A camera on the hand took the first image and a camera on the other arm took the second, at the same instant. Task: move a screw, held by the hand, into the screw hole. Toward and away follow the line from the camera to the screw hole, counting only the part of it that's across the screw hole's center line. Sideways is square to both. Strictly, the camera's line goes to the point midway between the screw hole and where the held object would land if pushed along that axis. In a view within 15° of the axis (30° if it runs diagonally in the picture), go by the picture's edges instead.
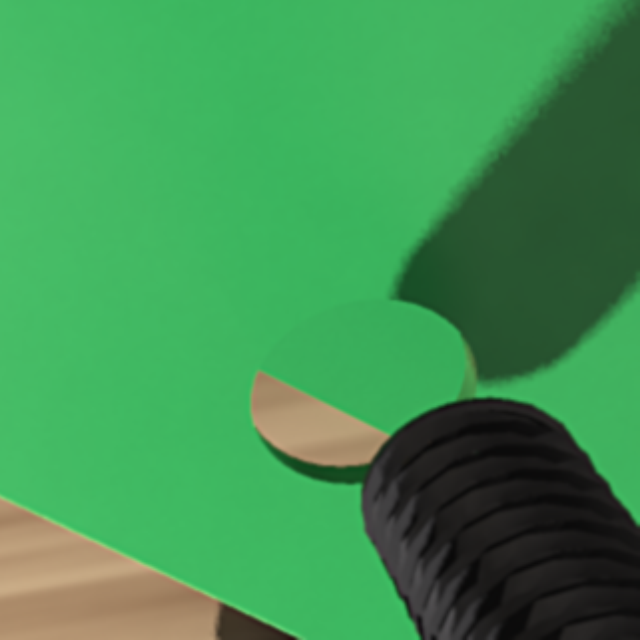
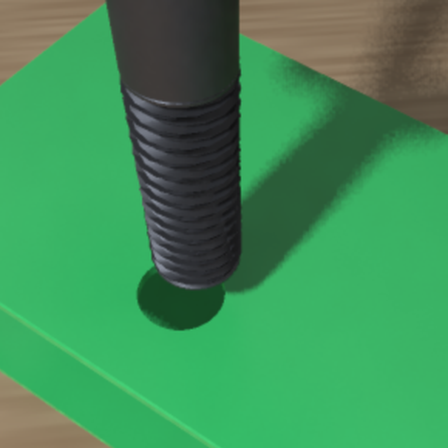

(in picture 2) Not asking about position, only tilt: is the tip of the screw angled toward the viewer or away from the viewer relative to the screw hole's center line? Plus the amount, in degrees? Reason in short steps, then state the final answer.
If it were straight, the screw would be seen about 39° from end-on
It's seen about 40° from end-on
Its rear end leans 40 - 39 = 1° away from the viewer, so its tip points toward the viewer
Final answer: Toward, 1°

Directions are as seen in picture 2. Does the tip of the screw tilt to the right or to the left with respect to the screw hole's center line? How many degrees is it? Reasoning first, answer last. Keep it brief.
Tip at (197, 256)
30 mm back along its center line: (183, 111)
If it were straight, that would be at (184, 115)
The difference has a component of 0.0 px to the right
At about 7.34 px/mm, that's 0.0 / 7.34 = 0.0 mm
Its rear end leans asin(0.0 / 30) = 0° that way
Final answer: 0°

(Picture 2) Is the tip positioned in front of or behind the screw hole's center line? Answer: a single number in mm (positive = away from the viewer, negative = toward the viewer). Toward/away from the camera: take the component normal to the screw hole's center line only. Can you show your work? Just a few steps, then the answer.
Picture 2: tip at (197, 256), screw hole at (181, 293)
Picture 1: tip at (470, 486), screw hole at (363, 394)
Let g be the gap along the axis, d the offset away from picture 2's camera, and s the offset to the right in picture 2
s ≈ 3.6 mm
In picture 2 it looks 5.9 mm out along the axis: 0.59 g + 0.81 d - 0.02 s = 5.9
In picture 1 it looks 8.3 mm out along the axis: 0.65 g - 0.73 d + 0.22 s = 8.3
Solving: g = 10.9 mm, d = -0.6 mm
Final answer: -0.6
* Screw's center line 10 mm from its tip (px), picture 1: (529, 585)
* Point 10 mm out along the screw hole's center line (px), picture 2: (176, 259)
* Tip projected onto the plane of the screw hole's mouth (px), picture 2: (200, 293)
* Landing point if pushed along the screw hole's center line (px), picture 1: (413, 390)
